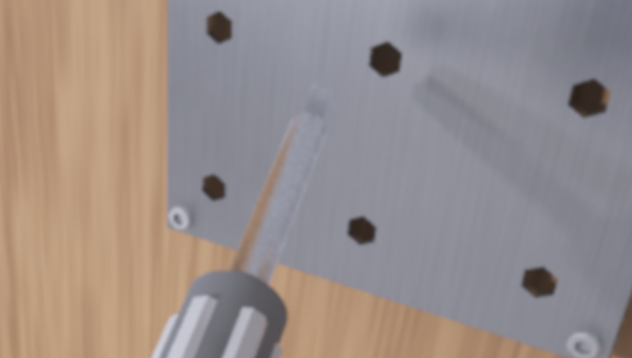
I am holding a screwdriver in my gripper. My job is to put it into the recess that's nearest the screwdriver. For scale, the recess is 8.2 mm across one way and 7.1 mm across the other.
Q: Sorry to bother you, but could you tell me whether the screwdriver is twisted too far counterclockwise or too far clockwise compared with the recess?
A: Counterclockwise
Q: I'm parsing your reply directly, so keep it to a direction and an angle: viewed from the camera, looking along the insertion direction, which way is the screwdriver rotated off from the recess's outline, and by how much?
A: counterclockwise 13°
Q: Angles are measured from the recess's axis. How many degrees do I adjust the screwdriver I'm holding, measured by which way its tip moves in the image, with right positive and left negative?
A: 16°
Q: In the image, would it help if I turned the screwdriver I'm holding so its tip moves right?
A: Yes
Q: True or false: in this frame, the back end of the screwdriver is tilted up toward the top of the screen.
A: False
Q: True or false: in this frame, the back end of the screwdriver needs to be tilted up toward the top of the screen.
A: True
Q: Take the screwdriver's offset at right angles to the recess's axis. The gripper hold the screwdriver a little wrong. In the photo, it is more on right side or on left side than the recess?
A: Left side
